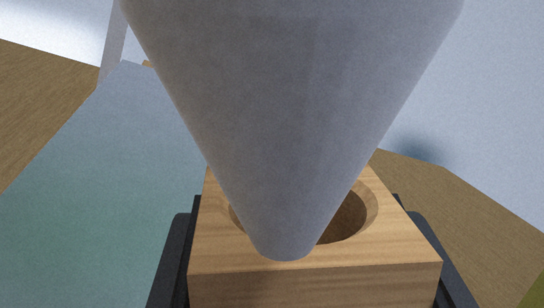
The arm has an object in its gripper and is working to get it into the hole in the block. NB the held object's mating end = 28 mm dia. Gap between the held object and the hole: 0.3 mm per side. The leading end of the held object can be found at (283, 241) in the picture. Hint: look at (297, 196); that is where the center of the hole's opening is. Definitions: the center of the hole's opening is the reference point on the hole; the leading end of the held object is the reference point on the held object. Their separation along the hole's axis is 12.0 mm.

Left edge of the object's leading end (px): (253, 240)
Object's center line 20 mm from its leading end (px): (287, 66)
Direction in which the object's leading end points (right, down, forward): [0.00, 0.92, 0.39]
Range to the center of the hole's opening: 7.6 cm
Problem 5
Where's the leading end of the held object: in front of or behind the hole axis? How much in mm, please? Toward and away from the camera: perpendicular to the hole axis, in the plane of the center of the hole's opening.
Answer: In front, 31.4 mm
